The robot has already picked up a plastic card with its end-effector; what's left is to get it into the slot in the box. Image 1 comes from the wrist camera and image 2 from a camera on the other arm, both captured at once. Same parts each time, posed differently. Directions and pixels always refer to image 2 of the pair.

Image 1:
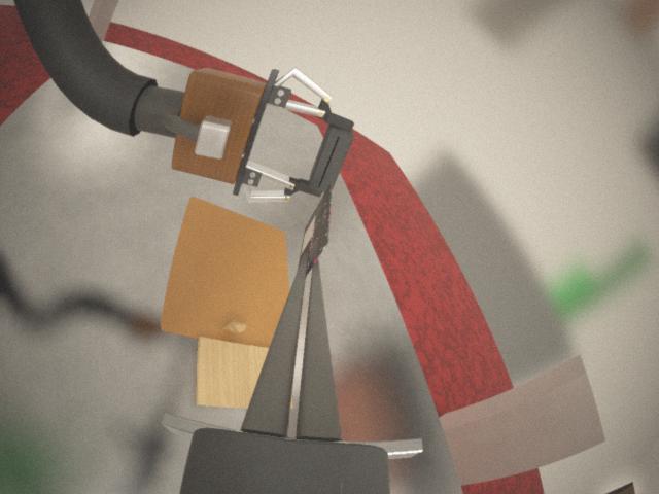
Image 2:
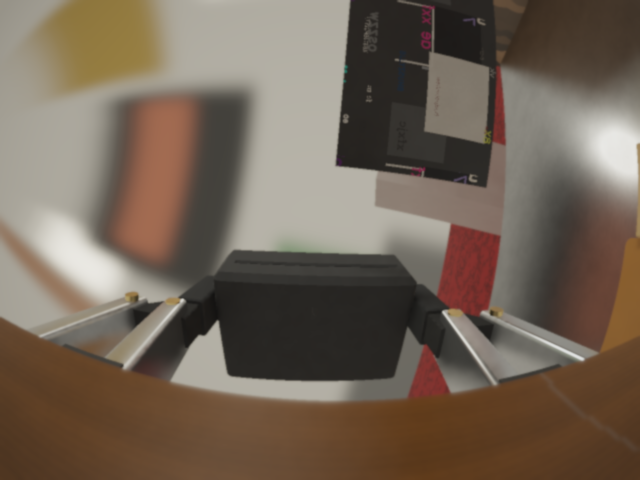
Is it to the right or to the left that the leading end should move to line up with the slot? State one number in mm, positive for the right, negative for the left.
-30
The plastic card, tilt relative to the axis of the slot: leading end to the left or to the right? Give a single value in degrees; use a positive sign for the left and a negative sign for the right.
+2
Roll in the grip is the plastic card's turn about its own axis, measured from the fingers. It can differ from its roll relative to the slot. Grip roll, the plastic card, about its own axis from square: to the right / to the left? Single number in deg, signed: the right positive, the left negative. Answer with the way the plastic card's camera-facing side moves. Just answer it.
-21
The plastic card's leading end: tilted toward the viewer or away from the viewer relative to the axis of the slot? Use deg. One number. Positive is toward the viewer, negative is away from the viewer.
+1
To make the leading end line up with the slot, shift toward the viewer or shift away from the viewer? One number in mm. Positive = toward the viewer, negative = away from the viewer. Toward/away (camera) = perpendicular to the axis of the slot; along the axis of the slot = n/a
+9
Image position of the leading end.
(416, 176)
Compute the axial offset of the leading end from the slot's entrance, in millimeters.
31

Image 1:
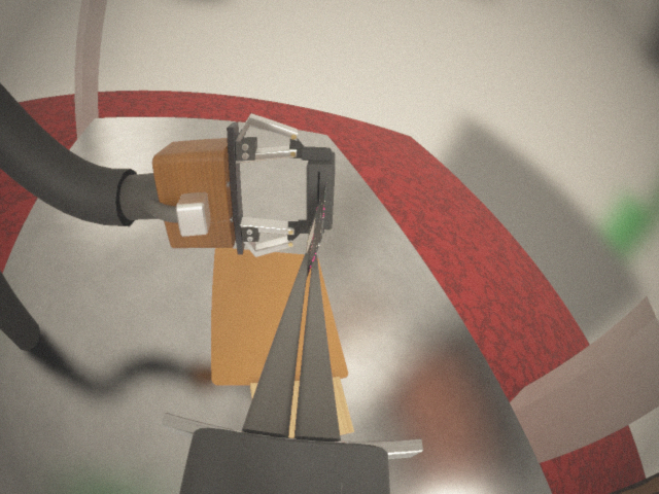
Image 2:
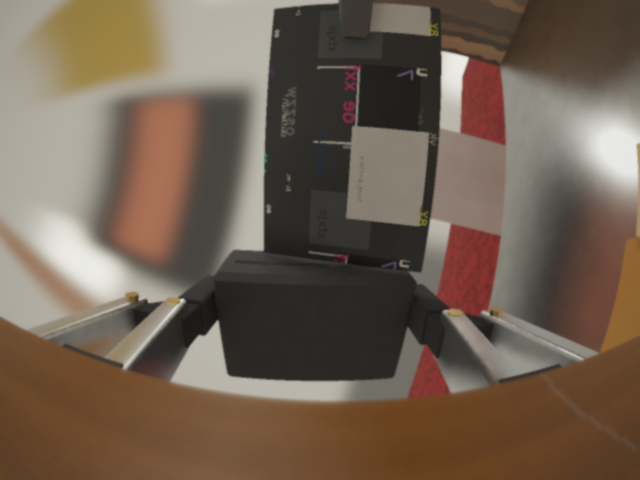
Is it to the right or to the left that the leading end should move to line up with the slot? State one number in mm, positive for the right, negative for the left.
-7
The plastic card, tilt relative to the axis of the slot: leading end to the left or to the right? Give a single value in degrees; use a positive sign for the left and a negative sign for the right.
0
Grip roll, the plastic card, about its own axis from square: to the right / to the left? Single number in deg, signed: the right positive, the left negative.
-12
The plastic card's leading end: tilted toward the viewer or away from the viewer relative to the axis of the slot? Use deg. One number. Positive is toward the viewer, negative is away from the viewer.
0
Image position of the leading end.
(340, 262)
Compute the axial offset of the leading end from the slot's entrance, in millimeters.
1

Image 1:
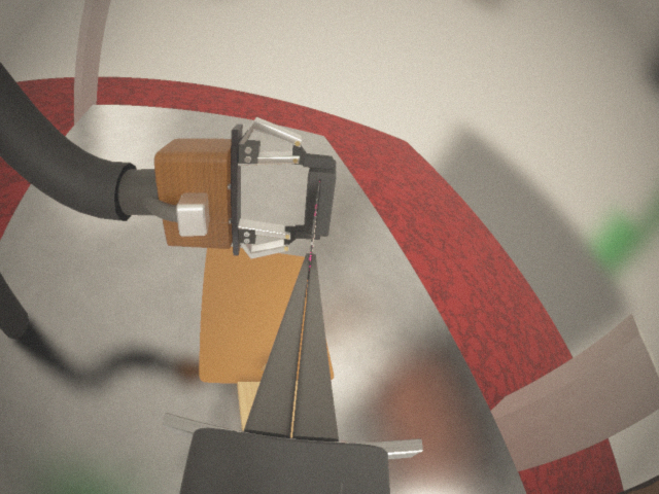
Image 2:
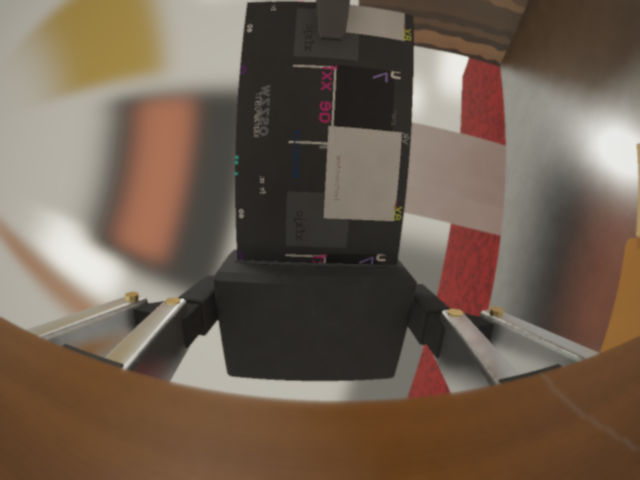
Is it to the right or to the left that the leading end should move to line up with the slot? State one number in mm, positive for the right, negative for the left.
0
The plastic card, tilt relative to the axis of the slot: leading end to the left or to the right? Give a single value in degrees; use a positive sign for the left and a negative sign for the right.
0
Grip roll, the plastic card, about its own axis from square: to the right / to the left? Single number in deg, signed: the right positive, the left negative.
0
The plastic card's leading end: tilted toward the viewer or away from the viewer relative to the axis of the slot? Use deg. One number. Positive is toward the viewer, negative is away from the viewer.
0
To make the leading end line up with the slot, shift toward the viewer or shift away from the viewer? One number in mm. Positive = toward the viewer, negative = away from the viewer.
0
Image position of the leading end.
(318, 262)
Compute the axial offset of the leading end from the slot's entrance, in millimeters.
1

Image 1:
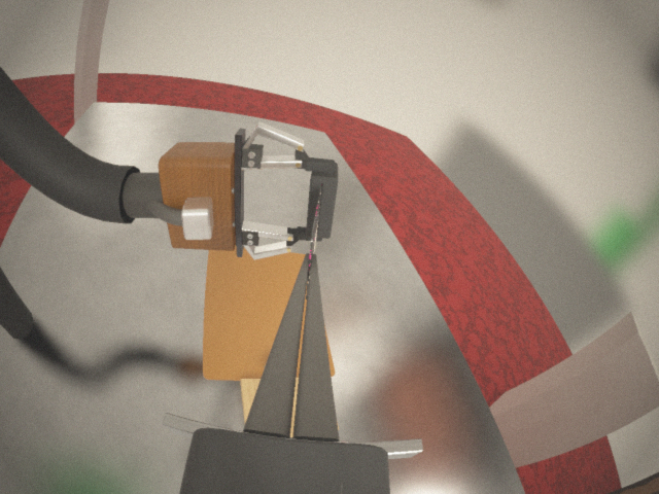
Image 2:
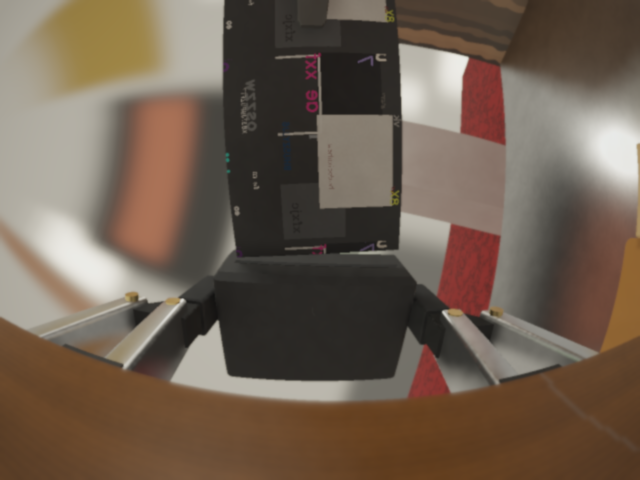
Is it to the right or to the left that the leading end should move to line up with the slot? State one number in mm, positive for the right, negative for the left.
0
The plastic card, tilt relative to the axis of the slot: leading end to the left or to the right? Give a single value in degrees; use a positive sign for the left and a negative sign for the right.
-5
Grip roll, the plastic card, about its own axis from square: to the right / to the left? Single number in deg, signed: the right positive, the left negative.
0
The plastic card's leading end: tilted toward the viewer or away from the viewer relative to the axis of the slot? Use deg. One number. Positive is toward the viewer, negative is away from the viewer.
-2
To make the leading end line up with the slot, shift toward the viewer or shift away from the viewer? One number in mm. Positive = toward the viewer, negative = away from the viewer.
0
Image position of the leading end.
(318, 254)
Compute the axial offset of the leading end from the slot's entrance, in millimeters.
4

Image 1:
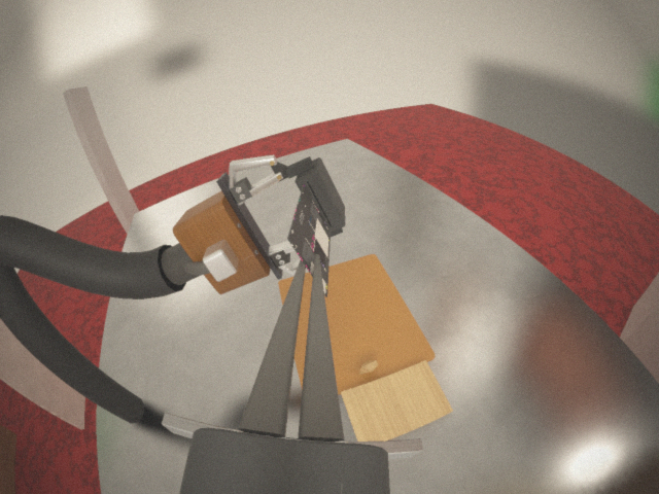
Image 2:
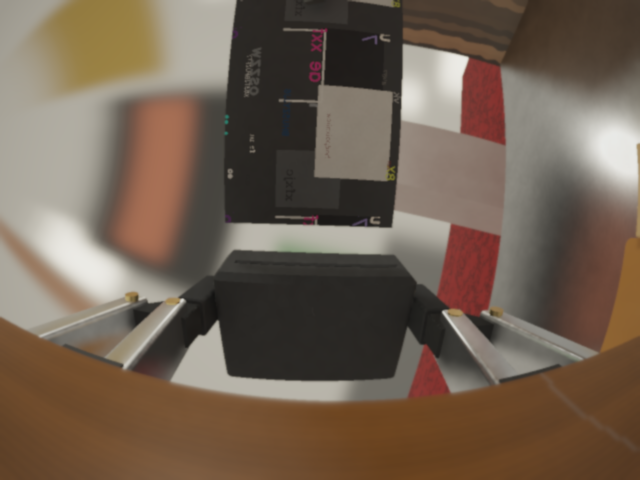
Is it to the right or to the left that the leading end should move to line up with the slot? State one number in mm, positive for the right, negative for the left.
+3
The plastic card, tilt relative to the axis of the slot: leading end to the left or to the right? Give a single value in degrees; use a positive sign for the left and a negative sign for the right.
0
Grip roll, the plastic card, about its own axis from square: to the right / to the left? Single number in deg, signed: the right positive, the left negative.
+32
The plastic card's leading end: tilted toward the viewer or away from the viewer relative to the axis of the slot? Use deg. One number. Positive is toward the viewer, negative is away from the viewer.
0
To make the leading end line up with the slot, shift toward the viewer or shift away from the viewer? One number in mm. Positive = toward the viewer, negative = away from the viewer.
0
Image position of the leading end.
(309, 225)
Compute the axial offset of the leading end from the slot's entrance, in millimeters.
13
